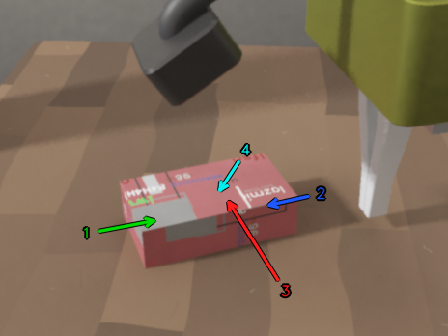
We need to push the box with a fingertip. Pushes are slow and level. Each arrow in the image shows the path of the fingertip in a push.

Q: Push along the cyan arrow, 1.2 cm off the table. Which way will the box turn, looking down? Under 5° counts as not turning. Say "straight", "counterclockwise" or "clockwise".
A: clockwise
